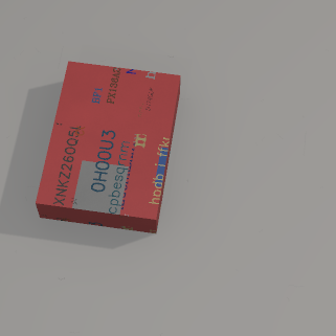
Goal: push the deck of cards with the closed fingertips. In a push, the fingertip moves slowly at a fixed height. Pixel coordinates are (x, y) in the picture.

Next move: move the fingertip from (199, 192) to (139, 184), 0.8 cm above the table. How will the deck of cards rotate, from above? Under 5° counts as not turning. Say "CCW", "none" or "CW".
CW

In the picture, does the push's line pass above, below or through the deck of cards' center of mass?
Below it

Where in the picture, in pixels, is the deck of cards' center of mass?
(111, 145)

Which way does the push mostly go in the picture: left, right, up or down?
left
